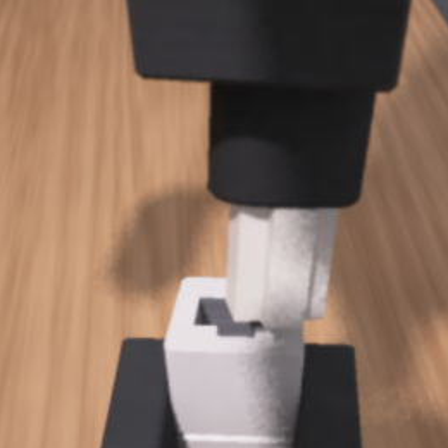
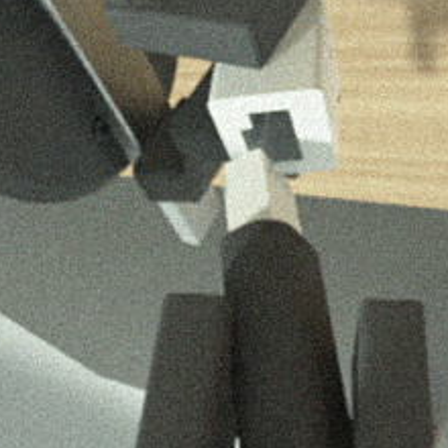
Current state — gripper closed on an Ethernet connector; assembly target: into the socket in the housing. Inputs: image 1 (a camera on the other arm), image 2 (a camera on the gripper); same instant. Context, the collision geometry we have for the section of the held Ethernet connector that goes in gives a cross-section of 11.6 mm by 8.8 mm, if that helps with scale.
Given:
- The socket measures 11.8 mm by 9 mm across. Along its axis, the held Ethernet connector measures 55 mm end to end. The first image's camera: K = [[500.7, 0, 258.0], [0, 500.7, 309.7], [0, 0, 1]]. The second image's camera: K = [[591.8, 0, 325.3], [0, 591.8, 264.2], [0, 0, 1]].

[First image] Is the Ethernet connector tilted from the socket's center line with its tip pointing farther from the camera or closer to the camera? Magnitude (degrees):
11° closer

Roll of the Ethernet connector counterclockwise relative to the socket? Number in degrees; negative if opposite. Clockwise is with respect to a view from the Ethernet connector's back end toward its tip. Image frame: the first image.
14

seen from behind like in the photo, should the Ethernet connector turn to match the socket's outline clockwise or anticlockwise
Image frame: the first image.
clockwise

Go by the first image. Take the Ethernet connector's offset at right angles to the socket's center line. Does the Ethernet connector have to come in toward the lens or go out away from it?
out

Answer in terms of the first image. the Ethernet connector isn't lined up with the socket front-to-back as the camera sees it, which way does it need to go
back, away from the camera
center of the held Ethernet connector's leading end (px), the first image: [273, 310]
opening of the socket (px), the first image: [237, 312]
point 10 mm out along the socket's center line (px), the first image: [237, 250]
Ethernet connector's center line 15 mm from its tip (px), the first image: [283, 196]
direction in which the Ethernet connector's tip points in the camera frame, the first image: [-0.07, 0.90, 0.43]
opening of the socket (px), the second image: [276, 137]
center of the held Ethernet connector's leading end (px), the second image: [259, 174]
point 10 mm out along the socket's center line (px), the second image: [272, 185]
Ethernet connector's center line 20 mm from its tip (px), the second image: [274, 277]
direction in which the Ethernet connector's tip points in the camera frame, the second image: [-0.17, -0.85, 0.50]
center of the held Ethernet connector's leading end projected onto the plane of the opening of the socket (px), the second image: [261, 159]
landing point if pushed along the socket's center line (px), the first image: [272, 329]
